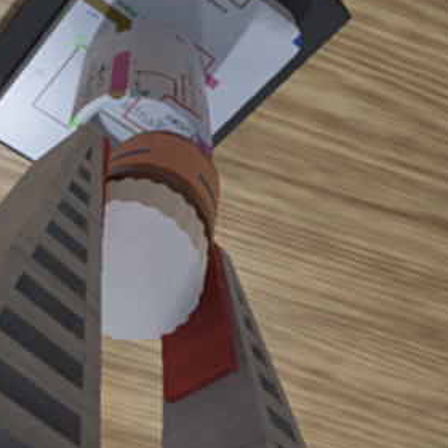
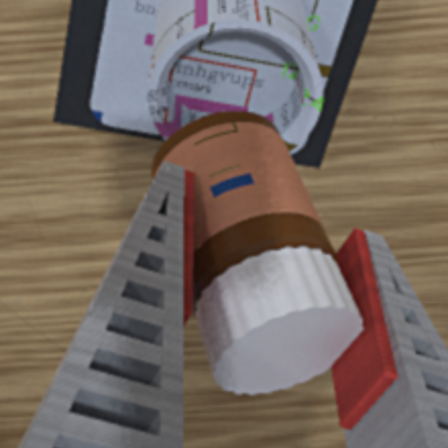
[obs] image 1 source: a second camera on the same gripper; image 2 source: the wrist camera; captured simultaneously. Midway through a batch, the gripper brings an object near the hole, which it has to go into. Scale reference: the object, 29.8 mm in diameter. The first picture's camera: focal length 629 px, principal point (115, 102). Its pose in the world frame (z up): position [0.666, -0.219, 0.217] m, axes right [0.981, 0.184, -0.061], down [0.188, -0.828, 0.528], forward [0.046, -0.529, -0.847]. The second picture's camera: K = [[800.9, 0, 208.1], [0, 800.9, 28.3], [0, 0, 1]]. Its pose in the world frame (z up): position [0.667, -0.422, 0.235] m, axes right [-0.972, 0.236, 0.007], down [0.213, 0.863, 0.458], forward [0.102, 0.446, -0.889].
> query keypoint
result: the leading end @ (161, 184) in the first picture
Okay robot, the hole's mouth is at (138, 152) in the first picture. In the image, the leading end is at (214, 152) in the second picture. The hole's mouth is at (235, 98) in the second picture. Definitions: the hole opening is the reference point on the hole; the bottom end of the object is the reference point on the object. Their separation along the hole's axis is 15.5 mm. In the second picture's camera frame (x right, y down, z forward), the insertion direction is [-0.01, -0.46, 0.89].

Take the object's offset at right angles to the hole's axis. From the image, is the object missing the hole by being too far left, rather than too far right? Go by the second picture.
Yes

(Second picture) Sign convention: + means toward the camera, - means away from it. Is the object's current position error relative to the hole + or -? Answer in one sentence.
The error is -.

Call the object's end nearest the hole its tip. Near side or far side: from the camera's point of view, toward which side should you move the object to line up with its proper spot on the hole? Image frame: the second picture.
Near side

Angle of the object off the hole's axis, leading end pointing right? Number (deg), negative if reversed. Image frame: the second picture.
-15

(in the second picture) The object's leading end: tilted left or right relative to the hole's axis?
left

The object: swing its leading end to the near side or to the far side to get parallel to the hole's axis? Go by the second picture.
far side

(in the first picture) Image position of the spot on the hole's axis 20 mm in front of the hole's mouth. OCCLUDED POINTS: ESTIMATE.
(135, 200)

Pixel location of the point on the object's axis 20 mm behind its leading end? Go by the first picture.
(149, 214)

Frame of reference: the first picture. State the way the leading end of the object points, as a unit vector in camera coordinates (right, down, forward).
[0.21, -0.22, 0.95]

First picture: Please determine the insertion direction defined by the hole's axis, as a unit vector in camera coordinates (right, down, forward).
[0.06, -0.53, 0.85]

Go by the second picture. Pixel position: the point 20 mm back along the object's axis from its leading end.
(242, 226)

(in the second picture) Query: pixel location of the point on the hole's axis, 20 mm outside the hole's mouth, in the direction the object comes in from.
(238, 148)

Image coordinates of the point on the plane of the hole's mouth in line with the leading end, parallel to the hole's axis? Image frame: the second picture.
(213, 113)

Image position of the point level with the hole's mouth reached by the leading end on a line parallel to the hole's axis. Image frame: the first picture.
(161, 148)
